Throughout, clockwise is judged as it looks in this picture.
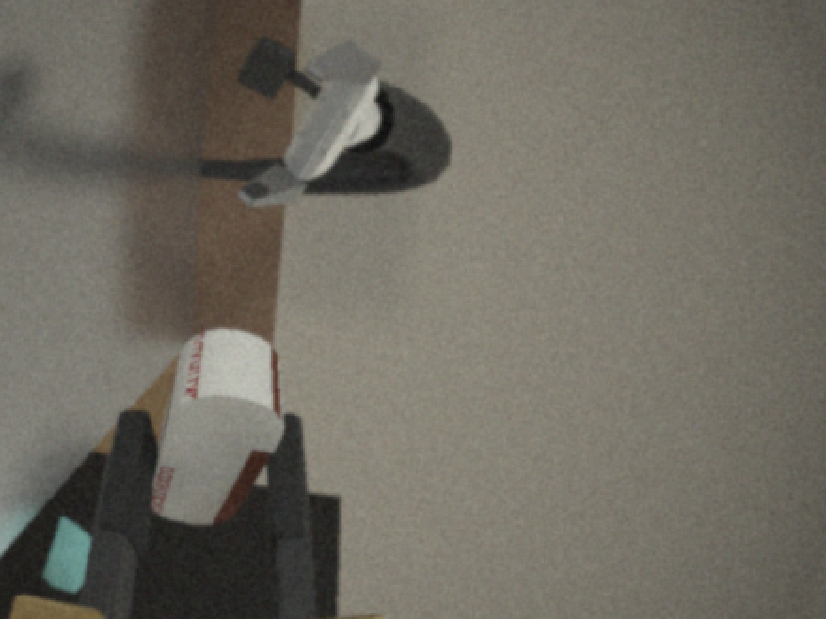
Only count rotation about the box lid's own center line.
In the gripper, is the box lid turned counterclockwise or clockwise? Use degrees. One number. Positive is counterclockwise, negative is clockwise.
-16

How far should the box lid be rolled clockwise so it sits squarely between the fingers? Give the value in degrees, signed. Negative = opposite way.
-16
